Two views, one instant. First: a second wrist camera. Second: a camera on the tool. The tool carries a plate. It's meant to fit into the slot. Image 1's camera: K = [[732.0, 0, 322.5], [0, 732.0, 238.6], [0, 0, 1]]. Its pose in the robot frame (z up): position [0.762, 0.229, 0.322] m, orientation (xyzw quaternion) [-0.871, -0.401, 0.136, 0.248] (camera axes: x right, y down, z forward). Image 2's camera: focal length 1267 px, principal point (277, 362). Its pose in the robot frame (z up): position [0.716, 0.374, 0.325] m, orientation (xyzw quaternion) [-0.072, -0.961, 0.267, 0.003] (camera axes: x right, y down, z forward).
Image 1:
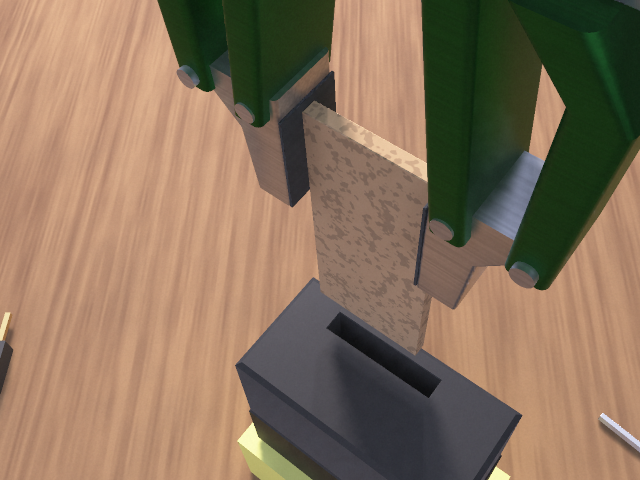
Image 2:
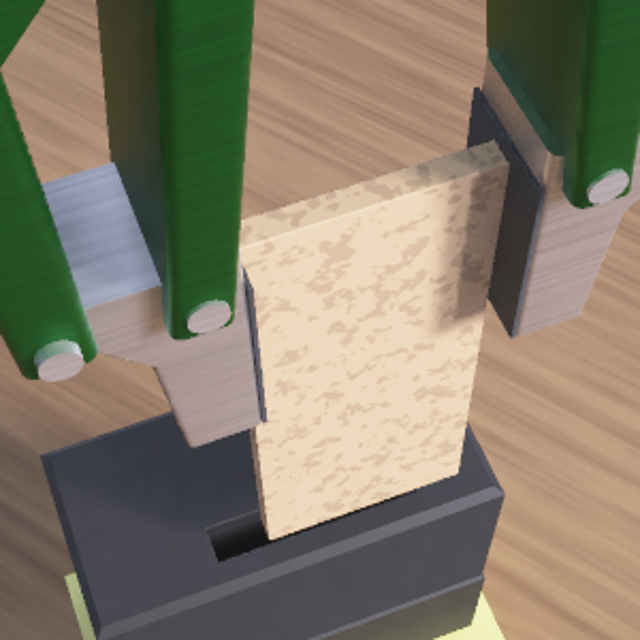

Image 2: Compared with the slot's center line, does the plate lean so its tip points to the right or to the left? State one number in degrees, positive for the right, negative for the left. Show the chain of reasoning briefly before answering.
Tip at (360, 497)
50 mm back along its center line: (364, 322)
If it were straight, that would be at (369, 327)
The difference has a component of 5.0 px to the left
At about 8.06 px/mm, that's 5.0 / 8.06 = 0.6 mm
Its top leans asin(0.6 / 50) = 1° that way, so its tip points to the right
Final answer: +1

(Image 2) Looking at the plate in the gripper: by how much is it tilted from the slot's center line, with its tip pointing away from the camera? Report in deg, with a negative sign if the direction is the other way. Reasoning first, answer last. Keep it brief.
If it were straight, the plate would be seen about 25° from end-on
It's seen about 26° from end-on
Its top leans 26 - 25 = 1° further from the camera, so its tip points nearer to the camera
Final answer: -1

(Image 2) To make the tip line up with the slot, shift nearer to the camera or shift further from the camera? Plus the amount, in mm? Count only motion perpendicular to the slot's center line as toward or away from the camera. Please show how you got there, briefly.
Image 2: tip at (360, 497), slot at (310, 510)
Image 1: tip at (370, 318), slot at (382, 353)
Let g be the gap along the axis, d the offset away from image 2's camera, and s the offset to the right in image 2
s ≈ 7.9 mm
In image 2 it looks 1.9 mm out along the axis: 0.41 g + 0.91 d - 0.04 s = 1.9
In image 1 it looks 9.3 mm out along the axis: 0.41 g - 0.54 d + 0.74 s = 9.3
Solving: g = 7.3 mm, d = -0.9 mm
Final answer: further, 0.9 mm

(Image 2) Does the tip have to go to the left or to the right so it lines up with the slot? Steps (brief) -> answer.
Tip at (360, 497), slot at (310, 510)
Gap along the axis ≈ 7.3 mm
Pushed straight in, it lands at (359, 516)
Its miss has a component of 48.6 px to the right
Scale that way ≈ 6.13 px/mm
Offset = 48.6 / 6.13 = 7.9 mm
Final answer: left
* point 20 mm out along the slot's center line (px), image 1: (385, 321)
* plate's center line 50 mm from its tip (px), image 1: (373, 217)
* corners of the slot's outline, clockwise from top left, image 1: (340, 312), (441, 380), (428, 397), (327, 328)
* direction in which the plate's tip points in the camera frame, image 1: [0.05, 0.53, 0.85]
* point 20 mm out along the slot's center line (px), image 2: (309, 455)
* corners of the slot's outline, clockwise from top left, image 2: (205, 528), (399, 460), (414, 491), (218, 561)
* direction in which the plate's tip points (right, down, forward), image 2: [0.05, 0.53, 0.85]
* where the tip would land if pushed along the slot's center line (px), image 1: (370, 329)

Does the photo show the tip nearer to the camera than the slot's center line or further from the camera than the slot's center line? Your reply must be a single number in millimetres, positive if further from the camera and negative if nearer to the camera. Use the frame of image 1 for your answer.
+7.0

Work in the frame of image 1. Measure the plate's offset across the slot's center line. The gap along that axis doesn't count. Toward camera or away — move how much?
7.0 mm toward the camera.
